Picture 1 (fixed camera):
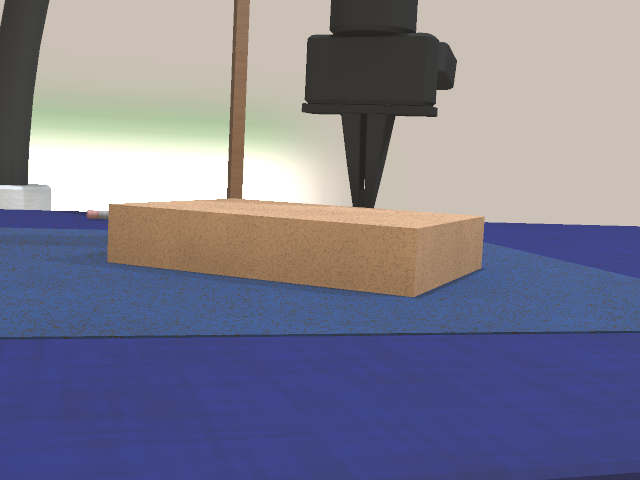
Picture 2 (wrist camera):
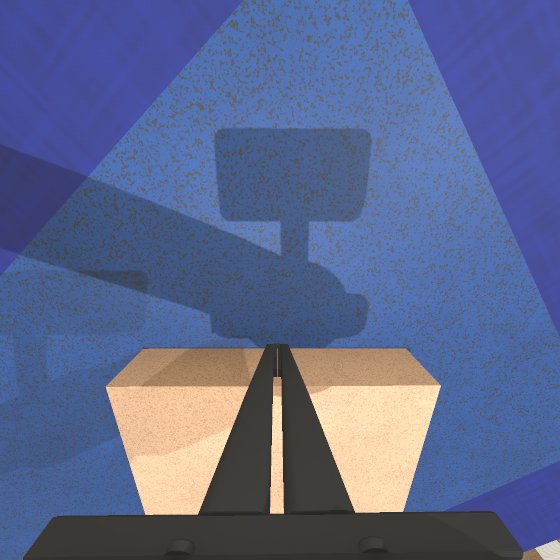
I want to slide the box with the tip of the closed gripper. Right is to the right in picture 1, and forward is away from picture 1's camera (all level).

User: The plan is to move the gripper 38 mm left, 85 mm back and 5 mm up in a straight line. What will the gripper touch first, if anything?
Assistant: The box
